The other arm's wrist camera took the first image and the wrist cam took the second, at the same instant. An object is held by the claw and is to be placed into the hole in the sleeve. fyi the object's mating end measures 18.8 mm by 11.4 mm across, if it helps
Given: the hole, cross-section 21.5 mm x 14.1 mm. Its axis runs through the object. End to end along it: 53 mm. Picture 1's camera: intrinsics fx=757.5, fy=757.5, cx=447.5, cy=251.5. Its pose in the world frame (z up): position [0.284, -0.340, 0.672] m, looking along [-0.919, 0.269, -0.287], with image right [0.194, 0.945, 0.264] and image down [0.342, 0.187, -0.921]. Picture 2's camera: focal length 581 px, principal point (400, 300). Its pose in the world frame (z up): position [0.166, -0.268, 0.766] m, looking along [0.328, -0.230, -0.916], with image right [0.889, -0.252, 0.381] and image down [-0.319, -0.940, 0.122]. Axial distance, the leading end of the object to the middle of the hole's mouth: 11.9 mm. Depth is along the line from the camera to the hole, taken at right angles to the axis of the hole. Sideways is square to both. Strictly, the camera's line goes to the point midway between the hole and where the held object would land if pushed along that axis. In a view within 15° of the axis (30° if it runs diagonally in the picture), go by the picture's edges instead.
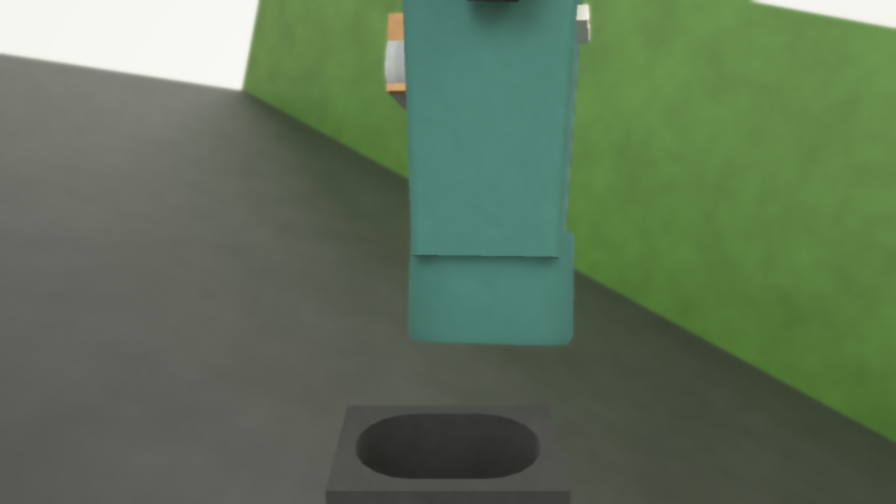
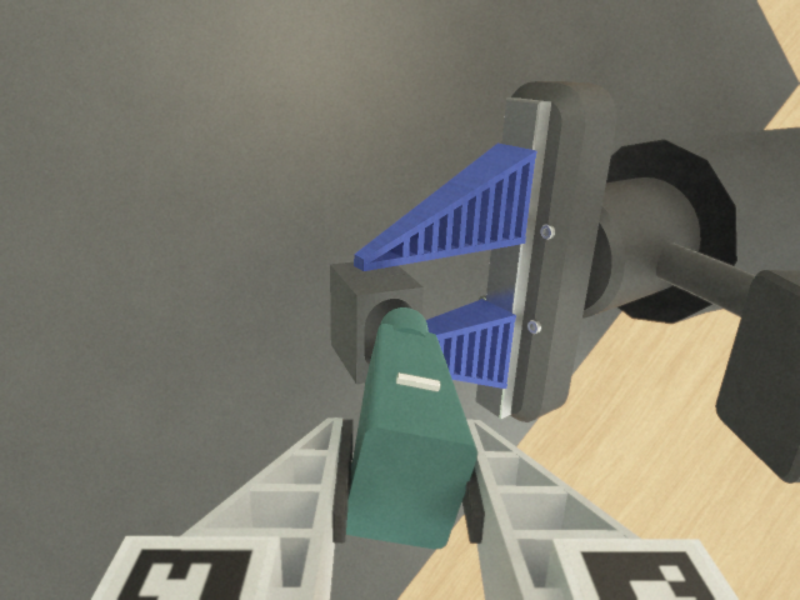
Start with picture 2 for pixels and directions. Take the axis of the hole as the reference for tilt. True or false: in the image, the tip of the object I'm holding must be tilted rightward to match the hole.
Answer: False
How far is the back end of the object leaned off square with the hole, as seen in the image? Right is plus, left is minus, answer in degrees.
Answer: -15.9°
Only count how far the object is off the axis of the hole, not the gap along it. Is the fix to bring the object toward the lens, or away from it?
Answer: Away from the lens, 5 mm.
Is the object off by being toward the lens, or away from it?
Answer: Toward the lens, 5 mm.
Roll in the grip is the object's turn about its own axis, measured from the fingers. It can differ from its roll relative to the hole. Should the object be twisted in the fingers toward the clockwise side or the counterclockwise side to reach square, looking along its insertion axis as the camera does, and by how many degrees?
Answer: the counterclockwise side, 11.6 degrees
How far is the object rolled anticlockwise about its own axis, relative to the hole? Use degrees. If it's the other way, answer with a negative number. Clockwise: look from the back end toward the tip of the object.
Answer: -11.6
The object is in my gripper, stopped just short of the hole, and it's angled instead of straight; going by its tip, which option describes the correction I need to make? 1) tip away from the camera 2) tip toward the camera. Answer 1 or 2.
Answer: 2
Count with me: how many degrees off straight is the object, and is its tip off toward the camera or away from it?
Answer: 14.4 degrees, away from the camera.
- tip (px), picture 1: (489, 341)
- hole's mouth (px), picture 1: (447, 443)
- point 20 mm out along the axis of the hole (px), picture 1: (447, 281)
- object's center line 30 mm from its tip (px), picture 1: (494, 83)
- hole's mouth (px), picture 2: (389, 336)
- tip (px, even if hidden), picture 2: (399, 341)
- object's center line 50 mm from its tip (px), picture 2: (407, 478)
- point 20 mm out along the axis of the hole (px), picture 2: (421, 373)
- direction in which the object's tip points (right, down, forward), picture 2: [-0.02, -0.37, 0.93]
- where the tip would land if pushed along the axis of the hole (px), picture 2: (382, 321)
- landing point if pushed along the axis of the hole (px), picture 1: (487, 433)
